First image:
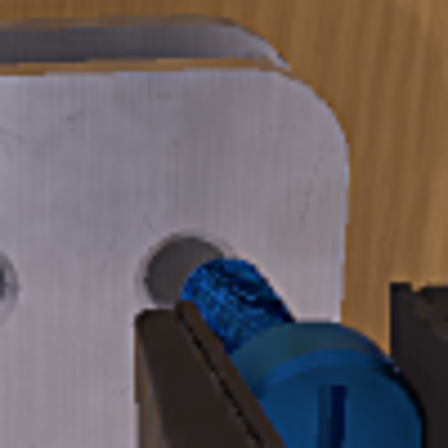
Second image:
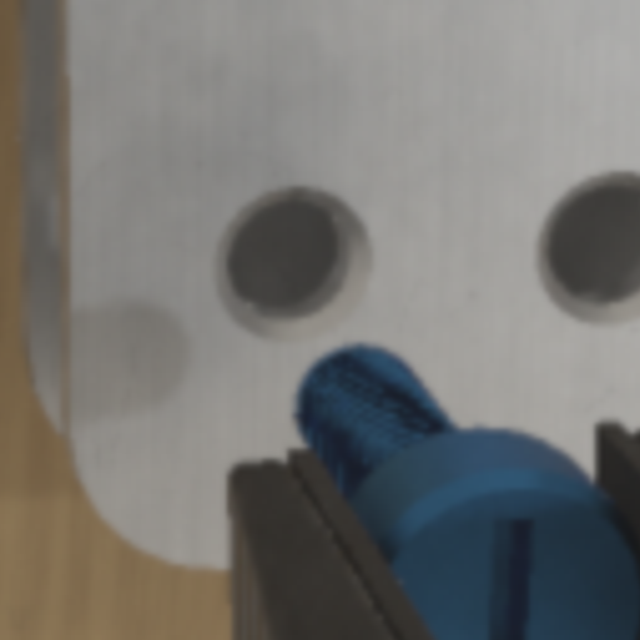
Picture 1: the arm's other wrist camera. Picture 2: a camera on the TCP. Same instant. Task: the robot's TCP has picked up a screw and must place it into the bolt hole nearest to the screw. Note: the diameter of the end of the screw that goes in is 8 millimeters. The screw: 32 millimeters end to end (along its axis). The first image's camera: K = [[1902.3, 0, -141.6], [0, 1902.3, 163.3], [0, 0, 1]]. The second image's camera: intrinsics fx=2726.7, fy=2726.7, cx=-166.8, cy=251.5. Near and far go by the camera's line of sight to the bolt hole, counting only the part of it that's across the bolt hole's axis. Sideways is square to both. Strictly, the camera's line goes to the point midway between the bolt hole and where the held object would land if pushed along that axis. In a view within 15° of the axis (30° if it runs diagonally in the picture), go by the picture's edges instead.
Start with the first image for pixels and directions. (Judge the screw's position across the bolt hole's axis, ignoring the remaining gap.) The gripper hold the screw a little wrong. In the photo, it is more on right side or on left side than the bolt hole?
Right side

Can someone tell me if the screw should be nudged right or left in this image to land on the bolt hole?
It should be nudged left.

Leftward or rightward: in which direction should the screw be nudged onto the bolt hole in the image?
Leftward

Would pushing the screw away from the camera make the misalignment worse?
No

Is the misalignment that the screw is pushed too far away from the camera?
No

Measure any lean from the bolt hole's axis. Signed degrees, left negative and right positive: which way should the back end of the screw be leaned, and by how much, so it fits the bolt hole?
-2°

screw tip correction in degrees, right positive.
2

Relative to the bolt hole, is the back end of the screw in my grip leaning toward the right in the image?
Yes
